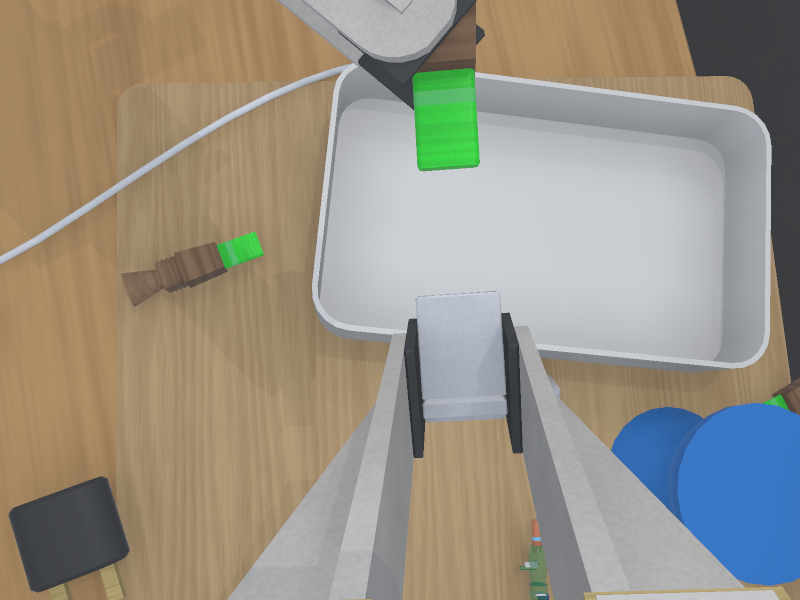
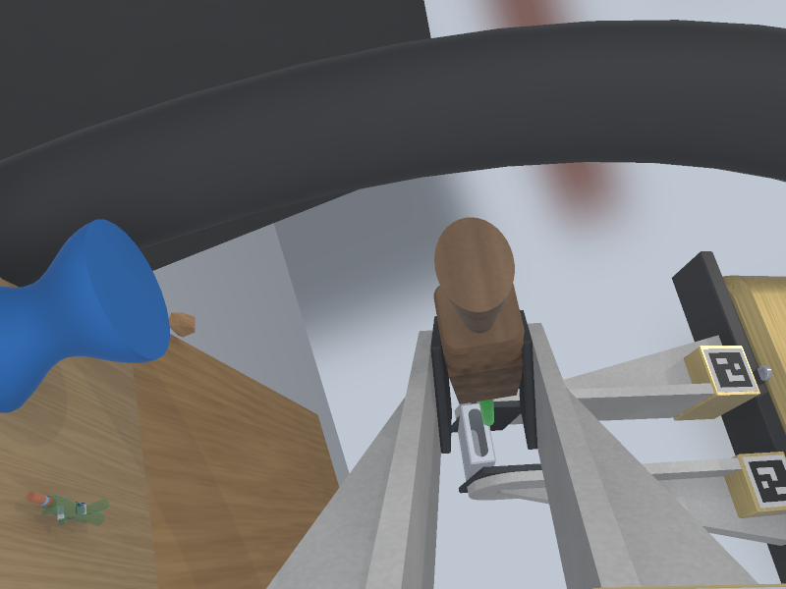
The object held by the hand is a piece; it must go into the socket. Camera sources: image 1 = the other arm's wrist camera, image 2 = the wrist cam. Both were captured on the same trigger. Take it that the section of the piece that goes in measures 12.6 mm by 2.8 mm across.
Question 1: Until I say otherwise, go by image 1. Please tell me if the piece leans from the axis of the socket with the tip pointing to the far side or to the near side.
Near side
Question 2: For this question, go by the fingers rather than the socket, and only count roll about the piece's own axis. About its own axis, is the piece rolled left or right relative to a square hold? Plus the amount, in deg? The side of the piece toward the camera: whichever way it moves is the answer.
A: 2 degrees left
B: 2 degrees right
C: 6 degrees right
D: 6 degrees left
C
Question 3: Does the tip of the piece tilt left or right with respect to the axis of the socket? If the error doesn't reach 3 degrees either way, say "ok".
ok
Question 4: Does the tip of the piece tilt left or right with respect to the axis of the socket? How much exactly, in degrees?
0 degrees
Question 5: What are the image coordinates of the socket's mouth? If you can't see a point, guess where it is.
(457, 293)
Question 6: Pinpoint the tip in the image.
(448, 167)
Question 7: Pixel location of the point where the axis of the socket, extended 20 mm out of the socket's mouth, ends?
(451, 195)
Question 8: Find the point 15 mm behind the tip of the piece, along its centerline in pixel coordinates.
(444, 95)
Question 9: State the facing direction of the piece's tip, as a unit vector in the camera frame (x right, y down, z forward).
[0.05, 1.00, -0.06]
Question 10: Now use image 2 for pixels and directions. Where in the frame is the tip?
(484, 401)
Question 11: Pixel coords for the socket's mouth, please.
(478, 432)
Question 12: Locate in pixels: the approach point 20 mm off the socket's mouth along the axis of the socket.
(483, 408)
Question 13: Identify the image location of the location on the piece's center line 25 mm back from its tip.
(481, 361)
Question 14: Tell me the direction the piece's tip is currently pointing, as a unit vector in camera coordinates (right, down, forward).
[0.14, 0.46, 0.88]
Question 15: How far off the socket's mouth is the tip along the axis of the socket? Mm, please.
25 mm
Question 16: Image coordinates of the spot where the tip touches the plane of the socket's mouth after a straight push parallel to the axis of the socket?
(478, 432)
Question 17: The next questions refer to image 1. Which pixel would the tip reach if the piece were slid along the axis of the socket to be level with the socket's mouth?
(456, 293)
